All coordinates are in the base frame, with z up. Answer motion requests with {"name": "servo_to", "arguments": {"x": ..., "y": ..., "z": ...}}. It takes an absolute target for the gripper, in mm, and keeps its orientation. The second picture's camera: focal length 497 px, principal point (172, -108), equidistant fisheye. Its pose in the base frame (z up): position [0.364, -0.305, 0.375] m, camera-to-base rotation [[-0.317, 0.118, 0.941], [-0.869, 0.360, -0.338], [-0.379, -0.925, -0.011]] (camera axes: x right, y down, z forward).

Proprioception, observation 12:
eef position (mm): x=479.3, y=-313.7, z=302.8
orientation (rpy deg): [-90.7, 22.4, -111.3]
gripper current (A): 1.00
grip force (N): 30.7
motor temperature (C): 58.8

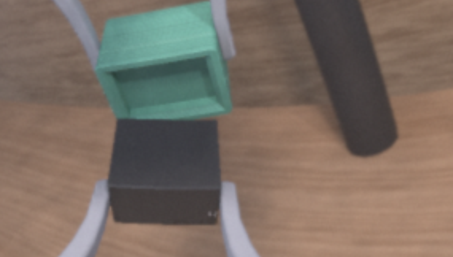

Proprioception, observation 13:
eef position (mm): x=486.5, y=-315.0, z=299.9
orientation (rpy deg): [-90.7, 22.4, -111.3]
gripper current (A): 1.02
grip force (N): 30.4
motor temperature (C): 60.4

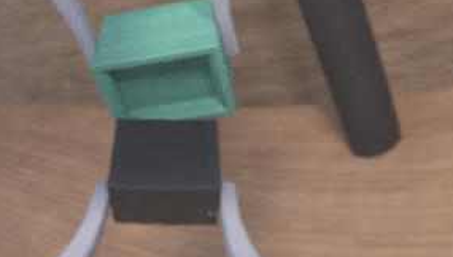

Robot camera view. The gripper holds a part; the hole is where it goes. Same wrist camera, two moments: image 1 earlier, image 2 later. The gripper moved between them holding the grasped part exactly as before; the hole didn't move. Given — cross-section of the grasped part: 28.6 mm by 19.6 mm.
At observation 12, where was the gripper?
x=479.3, y=-313.7, z=302.8
